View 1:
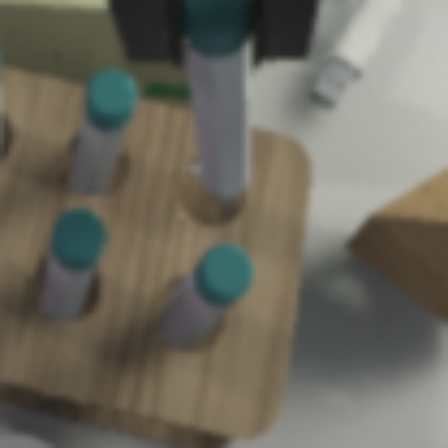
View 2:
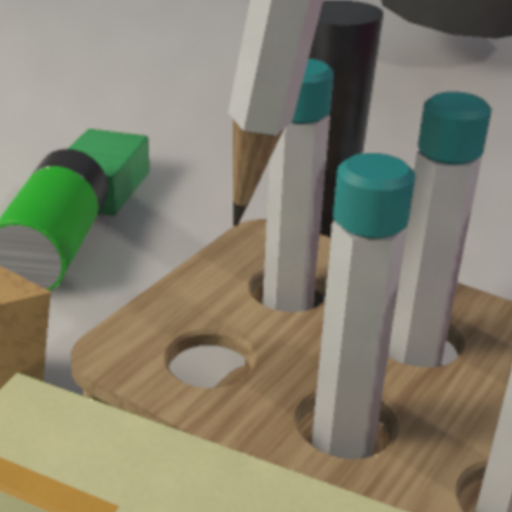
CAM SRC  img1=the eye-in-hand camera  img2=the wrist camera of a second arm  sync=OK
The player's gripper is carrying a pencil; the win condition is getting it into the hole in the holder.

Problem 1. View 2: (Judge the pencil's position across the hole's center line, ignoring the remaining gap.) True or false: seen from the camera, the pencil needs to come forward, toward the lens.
True
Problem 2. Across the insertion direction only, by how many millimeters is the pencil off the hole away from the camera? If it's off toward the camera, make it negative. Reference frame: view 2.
+10 mm
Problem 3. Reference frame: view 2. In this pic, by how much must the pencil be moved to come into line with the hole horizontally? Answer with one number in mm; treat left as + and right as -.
+4 mm
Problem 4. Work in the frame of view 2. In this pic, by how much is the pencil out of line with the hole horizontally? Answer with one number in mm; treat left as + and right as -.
-4 mm
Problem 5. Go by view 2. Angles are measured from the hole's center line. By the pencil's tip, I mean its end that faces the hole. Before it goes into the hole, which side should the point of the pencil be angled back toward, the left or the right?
It should be angled back toward the right.
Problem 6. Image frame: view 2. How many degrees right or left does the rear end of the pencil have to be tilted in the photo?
9° left.
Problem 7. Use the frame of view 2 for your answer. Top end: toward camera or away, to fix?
away
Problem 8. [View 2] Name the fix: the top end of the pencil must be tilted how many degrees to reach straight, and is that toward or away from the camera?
9 degrees away from the camera
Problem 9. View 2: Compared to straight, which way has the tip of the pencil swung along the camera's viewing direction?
Away from the camera
